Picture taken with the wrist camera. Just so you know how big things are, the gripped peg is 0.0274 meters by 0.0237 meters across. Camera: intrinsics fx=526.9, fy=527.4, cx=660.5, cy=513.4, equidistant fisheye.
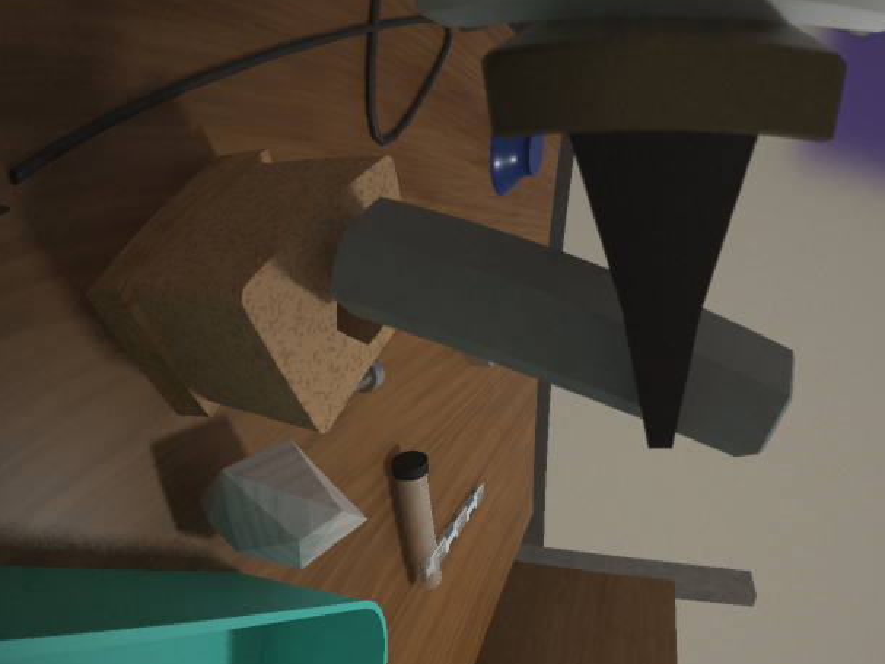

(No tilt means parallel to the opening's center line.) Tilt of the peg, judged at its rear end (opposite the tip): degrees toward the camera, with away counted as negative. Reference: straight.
-10°
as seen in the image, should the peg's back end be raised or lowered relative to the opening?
it should be raised.
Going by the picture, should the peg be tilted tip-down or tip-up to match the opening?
tip-down
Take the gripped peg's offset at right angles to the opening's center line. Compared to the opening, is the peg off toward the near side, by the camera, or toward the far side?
Toward the near side, 15.5 mm.
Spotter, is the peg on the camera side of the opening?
Yes
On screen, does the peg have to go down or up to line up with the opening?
Down
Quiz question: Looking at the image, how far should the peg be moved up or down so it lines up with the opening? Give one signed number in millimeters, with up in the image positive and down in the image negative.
-7.5 mm
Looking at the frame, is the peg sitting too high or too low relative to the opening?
Too high
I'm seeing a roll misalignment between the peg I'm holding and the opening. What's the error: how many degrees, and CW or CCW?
2° CW
